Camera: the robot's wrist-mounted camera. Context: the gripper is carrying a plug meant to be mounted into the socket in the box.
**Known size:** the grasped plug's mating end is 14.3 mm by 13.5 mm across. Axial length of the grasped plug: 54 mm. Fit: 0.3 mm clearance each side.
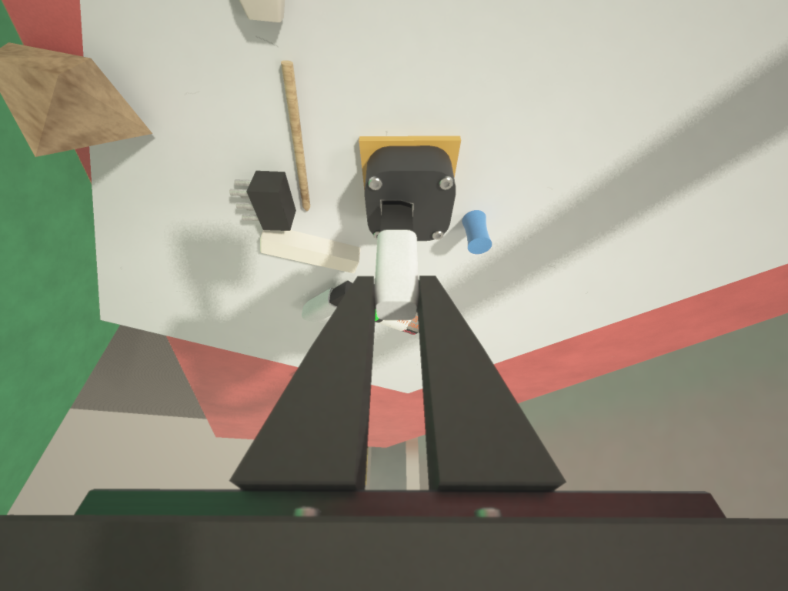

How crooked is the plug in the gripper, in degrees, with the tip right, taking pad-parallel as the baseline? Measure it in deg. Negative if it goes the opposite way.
1

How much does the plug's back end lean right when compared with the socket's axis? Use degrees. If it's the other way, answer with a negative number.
-1

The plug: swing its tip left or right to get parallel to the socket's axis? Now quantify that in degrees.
Left, 1 degree

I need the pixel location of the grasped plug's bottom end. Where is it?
(397, 215)

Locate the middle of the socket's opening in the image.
(397, 212)

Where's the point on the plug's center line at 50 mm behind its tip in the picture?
(396, 303)

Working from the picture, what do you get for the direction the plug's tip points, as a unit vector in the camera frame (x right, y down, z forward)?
[0.01, -0.83, 0.56]

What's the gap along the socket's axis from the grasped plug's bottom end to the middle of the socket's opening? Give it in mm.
2.5 mm

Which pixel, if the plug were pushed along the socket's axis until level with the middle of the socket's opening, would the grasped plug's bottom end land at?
(397, 212)

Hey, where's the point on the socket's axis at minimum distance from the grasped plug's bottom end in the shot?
(397, 215)
